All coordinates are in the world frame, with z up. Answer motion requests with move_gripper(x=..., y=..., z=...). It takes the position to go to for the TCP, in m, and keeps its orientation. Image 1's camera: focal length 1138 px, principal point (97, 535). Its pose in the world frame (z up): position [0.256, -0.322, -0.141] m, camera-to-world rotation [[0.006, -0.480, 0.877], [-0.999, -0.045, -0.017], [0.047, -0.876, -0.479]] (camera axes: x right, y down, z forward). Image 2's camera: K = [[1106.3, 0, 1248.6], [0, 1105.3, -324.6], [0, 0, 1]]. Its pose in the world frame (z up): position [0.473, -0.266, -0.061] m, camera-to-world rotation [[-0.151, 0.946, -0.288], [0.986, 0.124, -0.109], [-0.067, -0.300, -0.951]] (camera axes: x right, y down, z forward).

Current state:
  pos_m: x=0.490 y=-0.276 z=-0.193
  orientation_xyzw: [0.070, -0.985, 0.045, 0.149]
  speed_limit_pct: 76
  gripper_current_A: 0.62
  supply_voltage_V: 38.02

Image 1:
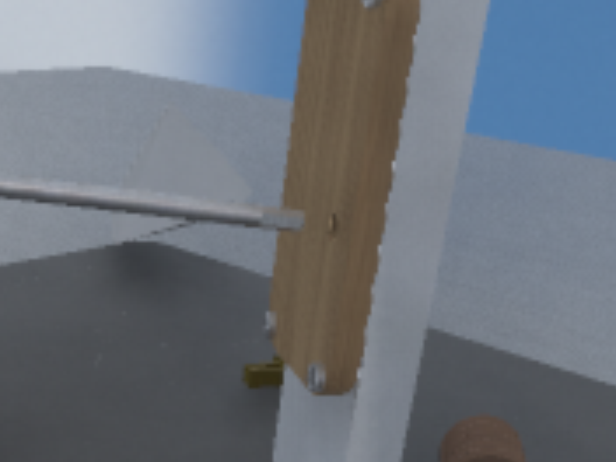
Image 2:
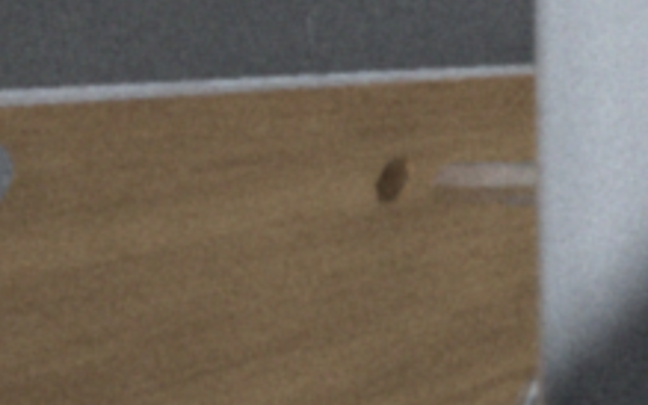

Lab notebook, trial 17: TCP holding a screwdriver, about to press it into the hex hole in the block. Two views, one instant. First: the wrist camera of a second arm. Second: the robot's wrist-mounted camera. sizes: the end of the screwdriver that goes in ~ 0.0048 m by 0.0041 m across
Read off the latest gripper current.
0.62 A

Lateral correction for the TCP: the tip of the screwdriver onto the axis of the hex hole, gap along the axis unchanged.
move_gripper(x=0.490, y=-0.276, z=-0.194)
